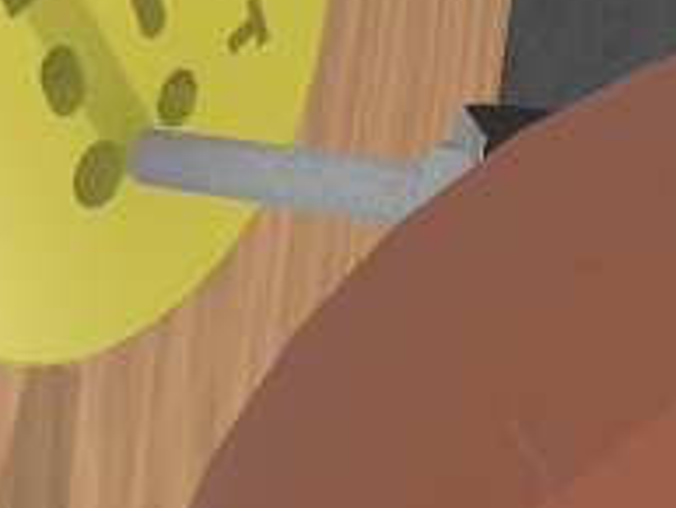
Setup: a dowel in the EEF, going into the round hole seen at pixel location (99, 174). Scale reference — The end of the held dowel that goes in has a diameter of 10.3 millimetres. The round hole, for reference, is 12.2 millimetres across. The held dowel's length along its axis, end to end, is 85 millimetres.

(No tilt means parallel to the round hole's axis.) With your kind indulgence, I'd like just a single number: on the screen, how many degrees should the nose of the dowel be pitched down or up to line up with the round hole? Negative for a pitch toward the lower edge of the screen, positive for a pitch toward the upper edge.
+8°
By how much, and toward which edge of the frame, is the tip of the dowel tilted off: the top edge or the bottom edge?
8° toward the bottom edge
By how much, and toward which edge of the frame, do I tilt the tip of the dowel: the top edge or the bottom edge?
8° toward the top edge
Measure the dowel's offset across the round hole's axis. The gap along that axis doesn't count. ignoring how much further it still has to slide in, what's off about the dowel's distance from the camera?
it's too far
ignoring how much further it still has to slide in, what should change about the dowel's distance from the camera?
make it closer
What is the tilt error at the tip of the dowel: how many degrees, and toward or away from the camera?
4° away from the camera
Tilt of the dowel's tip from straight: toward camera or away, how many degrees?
Away, 4°
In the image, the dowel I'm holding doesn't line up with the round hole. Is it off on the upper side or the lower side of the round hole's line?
upper
